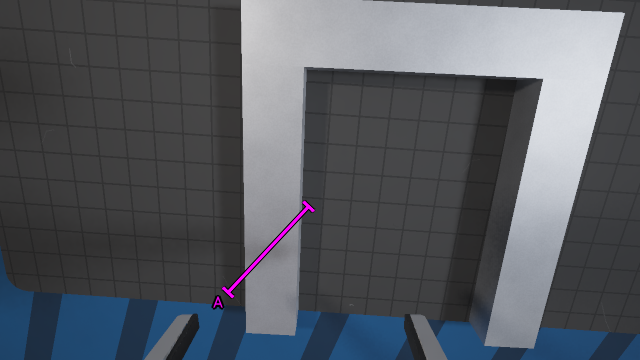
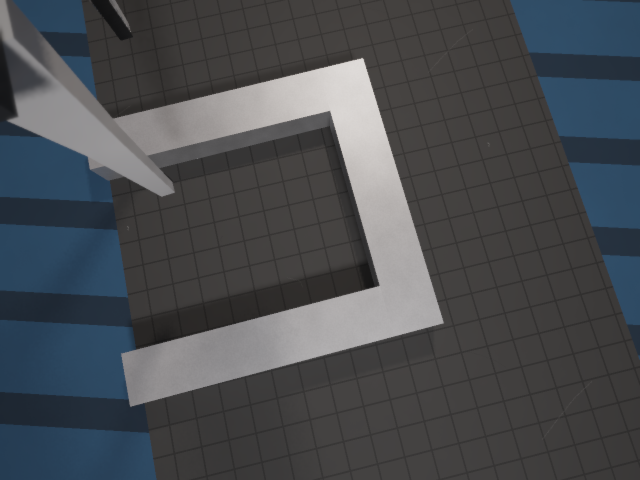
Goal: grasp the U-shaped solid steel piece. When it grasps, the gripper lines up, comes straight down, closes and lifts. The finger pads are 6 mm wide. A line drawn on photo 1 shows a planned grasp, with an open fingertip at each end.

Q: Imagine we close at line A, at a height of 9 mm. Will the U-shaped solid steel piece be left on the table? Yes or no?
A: Yes
